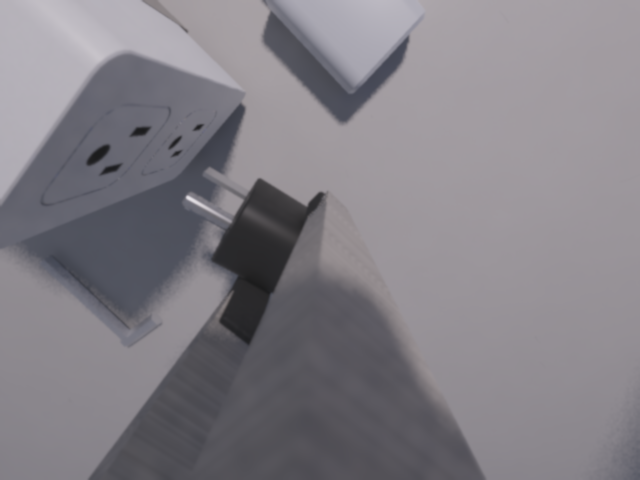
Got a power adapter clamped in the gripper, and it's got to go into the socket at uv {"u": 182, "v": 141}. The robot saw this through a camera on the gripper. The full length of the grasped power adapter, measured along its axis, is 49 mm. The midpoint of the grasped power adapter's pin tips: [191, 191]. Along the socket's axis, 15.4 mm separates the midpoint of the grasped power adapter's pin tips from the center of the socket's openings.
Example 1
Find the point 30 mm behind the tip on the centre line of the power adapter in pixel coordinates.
[275, 239]

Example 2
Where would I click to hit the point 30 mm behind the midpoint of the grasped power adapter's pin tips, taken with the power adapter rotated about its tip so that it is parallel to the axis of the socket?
[264, 254]

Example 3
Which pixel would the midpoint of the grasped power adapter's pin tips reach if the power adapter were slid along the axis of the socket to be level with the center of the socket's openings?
[150, 155]

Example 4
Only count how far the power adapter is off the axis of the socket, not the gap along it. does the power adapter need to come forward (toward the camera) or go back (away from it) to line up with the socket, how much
back, 15 mm

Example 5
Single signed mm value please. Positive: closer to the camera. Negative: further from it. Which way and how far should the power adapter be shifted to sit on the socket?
-15

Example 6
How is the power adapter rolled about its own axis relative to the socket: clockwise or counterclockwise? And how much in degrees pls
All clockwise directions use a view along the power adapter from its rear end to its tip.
Counterclockwise, 2.6 deg

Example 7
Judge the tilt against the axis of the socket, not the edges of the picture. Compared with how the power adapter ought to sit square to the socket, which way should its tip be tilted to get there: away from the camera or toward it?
Away from the camera

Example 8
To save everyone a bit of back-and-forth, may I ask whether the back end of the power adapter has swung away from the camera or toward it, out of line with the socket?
Away

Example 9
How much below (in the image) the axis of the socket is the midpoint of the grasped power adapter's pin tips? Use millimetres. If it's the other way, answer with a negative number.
10

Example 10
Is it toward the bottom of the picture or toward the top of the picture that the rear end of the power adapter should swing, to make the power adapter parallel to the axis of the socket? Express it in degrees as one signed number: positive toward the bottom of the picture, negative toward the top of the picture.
11.8

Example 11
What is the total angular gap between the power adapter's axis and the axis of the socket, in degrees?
11.9 deg
